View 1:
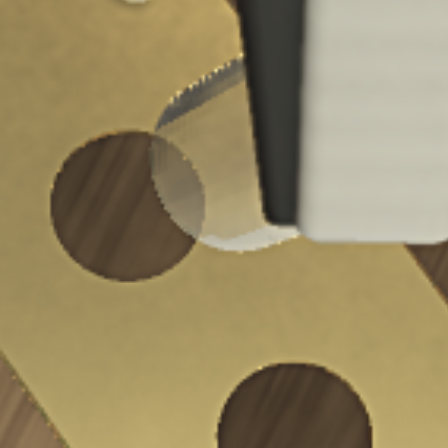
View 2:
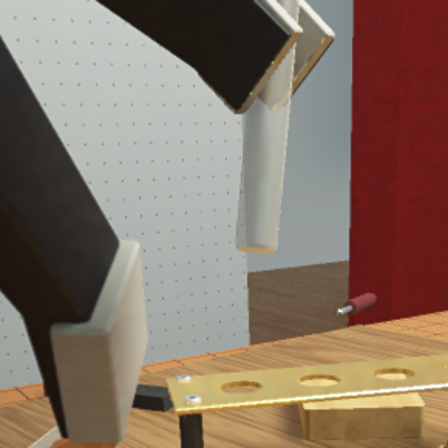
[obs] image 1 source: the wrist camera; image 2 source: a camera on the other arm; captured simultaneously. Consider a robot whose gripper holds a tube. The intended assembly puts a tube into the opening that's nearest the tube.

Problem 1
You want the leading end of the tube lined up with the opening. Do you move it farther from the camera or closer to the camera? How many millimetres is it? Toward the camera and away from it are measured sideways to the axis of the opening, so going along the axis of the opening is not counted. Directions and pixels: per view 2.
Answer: 4 mm closer
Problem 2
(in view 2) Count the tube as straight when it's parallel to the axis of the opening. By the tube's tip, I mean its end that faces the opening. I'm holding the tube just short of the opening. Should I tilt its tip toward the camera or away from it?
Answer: Away from the camera.
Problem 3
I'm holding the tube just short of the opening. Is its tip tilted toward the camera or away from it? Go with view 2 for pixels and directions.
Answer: Toward the camera.
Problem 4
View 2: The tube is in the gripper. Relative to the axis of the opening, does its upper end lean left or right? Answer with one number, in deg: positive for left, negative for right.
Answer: -7.2
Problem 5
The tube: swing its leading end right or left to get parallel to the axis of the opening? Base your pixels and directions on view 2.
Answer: Right
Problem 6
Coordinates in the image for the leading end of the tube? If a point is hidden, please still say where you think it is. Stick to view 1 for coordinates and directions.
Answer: (231, 164)
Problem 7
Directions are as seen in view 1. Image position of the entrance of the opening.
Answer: (127, 205)
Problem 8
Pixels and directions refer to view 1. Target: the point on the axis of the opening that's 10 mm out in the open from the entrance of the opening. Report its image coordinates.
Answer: (131, 185)
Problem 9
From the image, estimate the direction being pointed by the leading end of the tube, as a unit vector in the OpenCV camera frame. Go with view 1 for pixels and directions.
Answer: [-0.33, 0.11, 0.94]
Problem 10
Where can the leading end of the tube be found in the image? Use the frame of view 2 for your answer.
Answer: (255, 250)
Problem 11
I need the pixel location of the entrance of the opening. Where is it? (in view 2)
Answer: (241, 387)
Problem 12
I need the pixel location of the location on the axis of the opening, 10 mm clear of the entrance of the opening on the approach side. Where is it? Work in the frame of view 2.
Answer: (239, 355)
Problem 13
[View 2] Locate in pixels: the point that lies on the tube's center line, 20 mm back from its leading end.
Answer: (261, 178)
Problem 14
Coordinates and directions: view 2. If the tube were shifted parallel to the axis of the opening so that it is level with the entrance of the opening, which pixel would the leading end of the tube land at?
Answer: (259, 383)
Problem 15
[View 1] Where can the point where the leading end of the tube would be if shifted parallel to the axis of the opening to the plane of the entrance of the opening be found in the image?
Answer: (194, 247)
